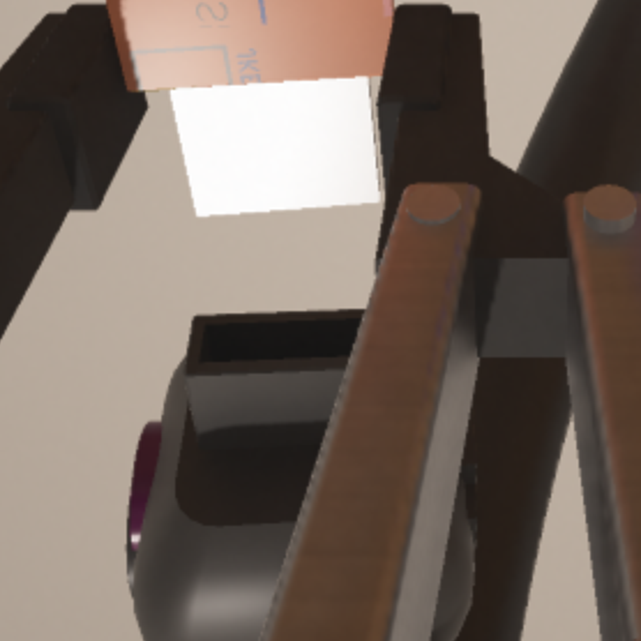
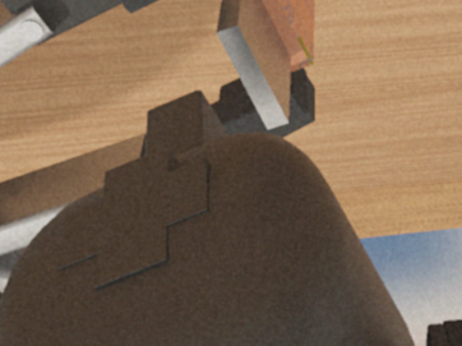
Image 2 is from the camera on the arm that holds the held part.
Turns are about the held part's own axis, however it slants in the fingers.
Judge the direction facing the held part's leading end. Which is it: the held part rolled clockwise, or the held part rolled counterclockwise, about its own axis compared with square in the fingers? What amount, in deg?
23 degrees clockwise
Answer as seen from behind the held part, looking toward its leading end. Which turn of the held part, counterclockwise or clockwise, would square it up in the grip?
Clockwise
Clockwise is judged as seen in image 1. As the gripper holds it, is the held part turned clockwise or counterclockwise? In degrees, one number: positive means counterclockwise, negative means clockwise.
-23
